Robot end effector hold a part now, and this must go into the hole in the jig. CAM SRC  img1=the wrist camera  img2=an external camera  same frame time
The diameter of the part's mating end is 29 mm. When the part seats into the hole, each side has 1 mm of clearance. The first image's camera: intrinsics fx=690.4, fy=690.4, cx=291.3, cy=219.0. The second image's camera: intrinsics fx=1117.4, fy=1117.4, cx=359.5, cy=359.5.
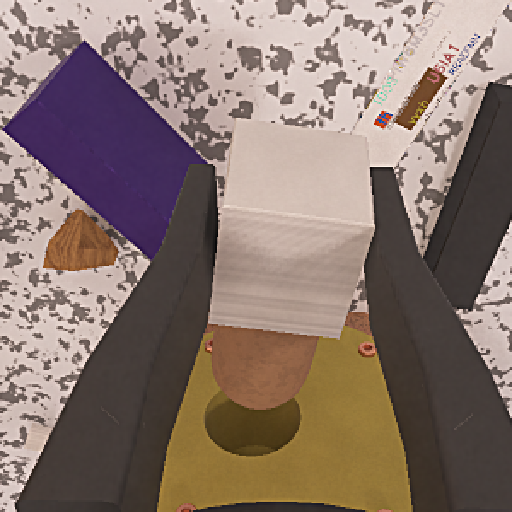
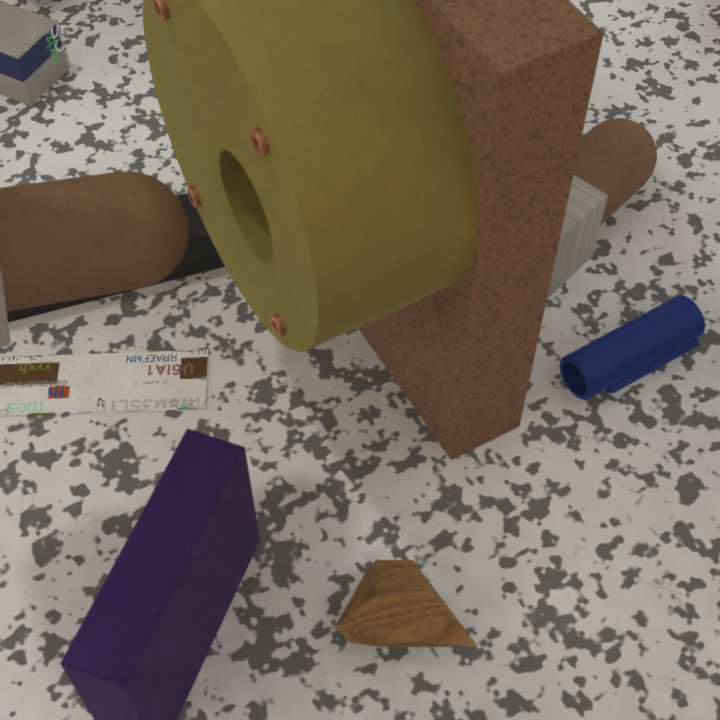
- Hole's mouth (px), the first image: [252, 416]
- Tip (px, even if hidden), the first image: [255, 385]
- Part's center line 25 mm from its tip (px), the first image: [265, 335]
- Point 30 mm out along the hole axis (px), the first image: [251, 346]
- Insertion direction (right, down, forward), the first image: [-0.02, 0.84, 0.54]
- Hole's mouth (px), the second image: [245, 207]
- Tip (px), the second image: [185, 221]
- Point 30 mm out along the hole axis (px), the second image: [137, 250]
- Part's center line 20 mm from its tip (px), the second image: [106, 234]
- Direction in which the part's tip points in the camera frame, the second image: [0.92, -0.19, 0.34]
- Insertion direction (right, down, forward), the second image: [0.87, -0.40, 0.28]
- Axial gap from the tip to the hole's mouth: 16.0 mm
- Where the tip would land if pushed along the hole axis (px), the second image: [243, 198]
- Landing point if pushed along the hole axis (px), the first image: [255, 421]
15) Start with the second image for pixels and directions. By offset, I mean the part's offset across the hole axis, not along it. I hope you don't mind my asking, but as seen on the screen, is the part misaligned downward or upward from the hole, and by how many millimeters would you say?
Upward, 2.3 mm
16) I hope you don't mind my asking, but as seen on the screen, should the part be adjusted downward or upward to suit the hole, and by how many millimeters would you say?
Downward, 2.3 mm
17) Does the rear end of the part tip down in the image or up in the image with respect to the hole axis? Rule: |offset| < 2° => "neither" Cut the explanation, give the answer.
Up
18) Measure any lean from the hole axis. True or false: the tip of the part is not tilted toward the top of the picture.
True
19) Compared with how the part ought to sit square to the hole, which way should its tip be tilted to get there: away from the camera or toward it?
Toward it
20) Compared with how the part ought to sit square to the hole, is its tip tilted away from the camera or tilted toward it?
Away from the camera
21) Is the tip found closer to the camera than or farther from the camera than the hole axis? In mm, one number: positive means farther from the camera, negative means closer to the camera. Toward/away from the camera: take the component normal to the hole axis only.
-0.7
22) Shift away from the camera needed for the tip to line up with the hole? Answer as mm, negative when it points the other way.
+0.7
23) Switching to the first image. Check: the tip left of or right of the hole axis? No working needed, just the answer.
Right
